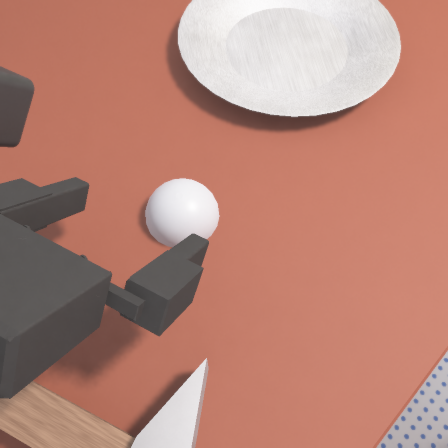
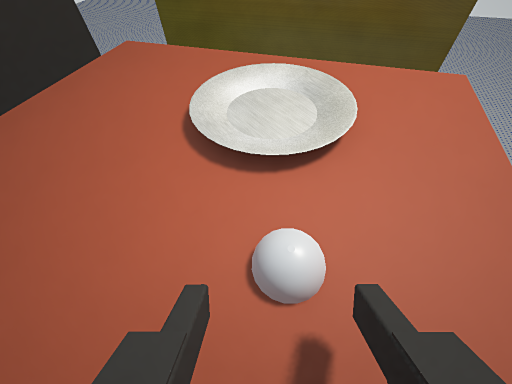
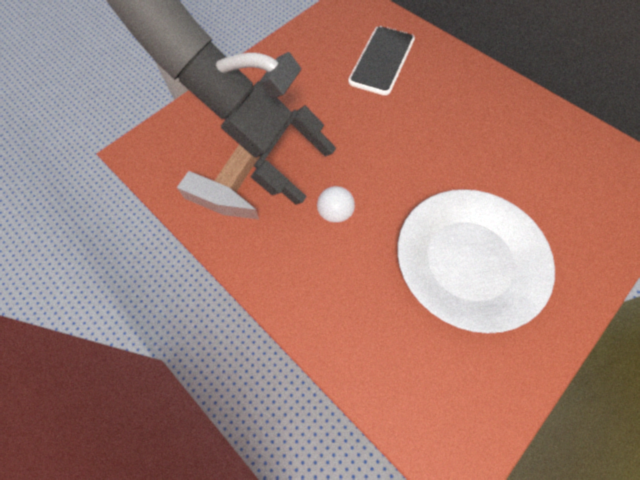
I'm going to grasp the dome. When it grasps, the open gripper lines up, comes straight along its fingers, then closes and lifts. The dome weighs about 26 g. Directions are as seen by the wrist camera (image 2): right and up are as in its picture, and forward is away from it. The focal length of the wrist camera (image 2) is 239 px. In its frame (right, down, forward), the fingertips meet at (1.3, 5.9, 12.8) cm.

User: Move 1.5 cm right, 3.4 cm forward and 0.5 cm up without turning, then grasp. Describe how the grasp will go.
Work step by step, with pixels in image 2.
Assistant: Open fingertips: (241, 271) and (354, 271)
Their height above the table: 1.5 cm
Way in: clear.
The fingers overlap it by 0.9 cm from their tips.
They meet a corner or a slope.
That's too steep for friction to hold.
Answer: It slips out of the fingers as they lift.

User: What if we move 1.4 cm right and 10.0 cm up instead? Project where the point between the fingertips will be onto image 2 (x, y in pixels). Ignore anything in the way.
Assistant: (307, 114)

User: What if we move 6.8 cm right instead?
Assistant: (408, 301)

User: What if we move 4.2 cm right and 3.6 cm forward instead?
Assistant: (335, 276)

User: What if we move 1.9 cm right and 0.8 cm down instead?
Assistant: (315, 316)
